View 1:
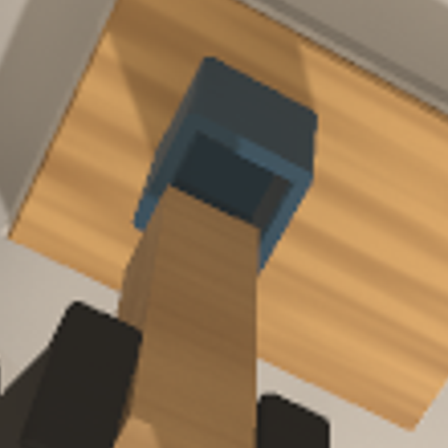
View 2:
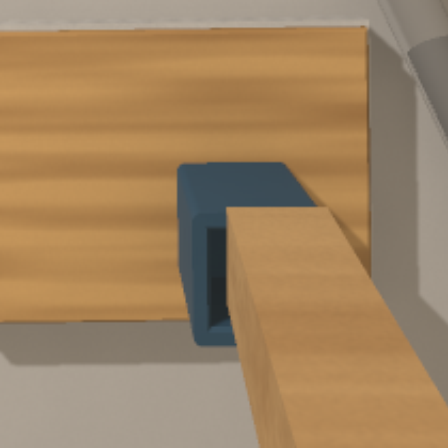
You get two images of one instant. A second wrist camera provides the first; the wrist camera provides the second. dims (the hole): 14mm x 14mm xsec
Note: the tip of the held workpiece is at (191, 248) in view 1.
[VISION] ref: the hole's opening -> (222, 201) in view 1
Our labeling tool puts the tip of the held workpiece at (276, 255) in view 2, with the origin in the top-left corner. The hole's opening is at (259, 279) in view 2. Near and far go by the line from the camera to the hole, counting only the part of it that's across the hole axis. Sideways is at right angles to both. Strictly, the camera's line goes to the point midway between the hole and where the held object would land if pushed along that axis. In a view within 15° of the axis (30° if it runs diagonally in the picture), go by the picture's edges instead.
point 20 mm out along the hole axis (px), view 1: (209, 263)
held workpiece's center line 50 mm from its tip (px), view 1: (171, 430)
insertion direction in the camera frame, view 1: [0.00, -0.54, 0.84]
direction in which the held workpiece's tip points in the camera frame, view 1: [-0.06, -0.51, 0.86]
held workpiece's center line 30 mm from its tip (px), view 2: (333, 400)
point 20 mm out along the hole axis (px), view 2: (293, 355)
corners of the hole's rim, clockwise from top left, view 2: (210, 231), (307, 230), (309, 327), (211, 328)
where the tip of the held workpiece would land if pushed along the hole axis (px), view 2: (268, 238)
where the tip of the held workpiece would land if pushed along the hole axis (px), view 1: (195, 231)
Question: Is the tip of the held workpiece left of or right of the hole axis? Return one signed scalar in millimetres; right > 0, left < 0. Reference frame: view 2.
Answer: 3.6
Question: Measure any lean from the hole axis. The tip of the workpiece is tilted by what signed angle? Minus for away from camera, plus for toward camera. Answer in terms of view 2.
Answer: +2°
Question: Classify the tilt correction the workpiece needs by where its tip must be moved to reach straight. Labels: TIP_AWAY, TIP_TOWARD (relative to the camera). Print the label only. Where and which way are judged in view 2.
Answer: TIP_AWAY
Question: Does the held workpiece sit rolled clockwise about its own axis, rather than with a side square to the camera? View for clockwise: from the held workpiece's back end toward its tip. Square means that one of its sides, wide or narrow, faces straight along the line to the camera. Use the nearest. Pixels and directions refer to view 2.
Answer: yes
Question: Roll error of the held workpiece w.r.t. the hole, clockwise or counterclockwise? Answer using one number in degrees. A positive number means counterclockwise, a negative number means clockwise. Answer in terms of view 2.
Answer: 0
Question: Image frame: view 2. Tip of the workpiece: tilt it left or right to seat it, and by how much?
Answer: Left by 3°
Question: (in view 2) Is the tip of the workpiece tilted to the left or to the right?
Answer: The tip is tilted to the right.
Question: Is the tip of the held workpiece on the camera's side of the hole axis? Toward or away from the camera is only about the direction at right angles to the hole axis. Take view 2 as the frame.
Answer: yes
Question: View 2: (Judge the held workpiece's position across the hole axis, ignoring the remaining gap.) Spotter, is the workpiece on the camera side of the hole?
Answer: Yes
